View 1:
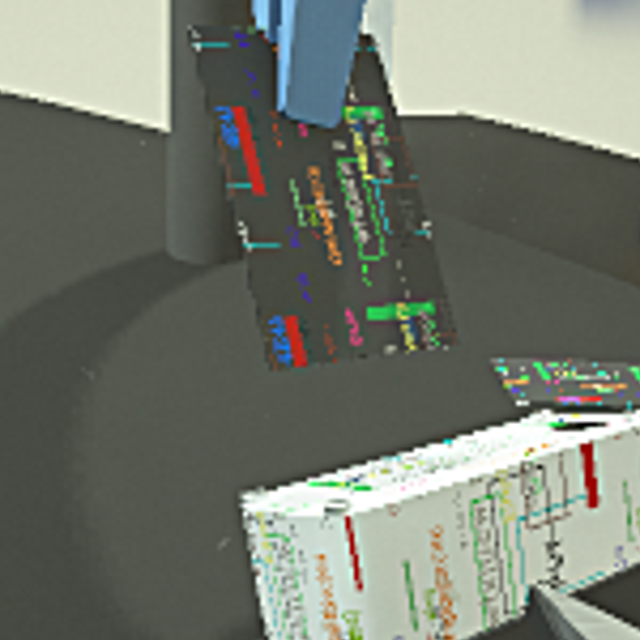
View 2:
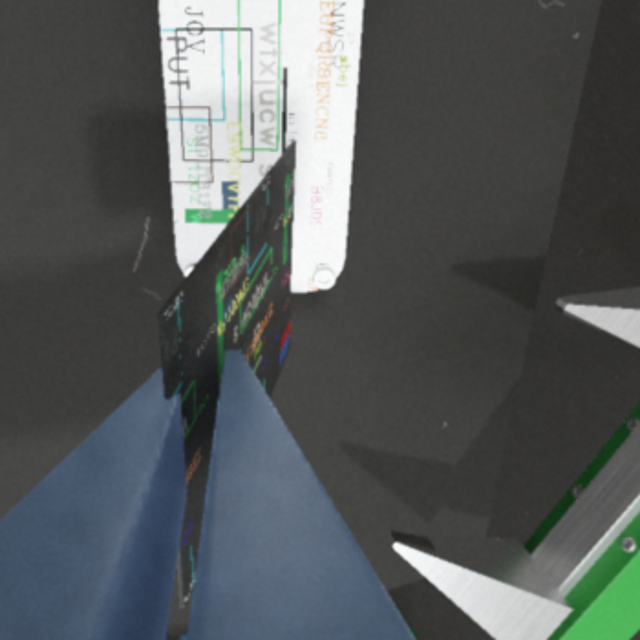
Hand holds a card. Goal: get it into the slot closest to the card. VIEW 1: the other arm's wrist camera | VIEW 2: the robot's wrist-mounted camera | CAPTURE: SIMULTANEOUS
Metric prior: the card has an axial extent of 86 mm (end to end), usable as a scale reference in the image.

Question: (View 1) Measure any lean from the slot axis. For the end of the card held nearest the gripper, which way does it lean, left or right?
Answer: left
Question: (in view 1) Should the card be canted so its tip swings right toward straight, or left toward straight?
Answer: Left
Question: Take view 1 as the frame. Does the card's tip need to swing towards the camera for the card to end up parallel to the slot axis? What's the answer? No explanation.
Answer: No
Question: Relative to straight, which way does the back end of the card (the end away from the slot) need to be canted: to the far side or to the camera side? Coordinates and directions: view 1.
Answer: Camera side
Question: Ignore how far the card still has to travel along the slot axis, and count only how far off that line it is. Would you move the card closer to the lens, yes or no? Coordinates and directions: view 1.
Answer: No
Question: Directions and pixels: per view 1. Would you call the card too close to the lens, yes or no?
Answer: Yes
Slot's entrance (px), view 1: [413, 475]
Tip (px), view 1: [370, 356]
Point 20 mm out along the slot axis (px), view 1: [399, 394]
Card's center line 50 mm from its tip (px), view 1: [320, 157]
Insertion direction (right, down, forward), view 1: [0.19, 0.96, 0.20]
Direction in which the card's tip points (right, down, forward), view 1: [0.22, 0.98, 0.02]
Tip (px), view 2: [291, 252]
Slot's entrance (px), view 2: [283, 172]
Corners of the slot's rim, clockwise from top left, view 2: [282, 70], [287, 70], [283, 260], [279, 260]
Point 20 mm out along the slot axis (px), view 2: [280, 200]
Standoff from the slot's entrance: 31 mm
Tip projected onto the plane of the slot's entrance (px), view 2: [294, 203]
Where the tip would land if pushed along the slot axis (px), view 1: [392, 484]
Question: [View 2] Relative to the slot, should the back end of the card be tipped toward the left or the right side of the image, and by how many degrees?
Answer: Toward the right side, 10 degrees
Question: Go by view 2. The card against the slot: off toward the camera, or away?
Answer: away
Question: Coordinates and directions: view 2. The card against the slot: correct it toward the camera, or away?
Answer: toward the camera
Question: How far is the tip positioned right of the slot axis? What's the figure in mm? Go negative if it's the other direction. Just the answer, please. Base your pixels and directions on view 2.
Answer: 4
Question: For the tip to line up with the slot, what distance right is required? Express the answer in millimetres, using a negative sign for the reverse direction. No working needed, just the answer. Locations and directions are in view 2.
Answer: -4
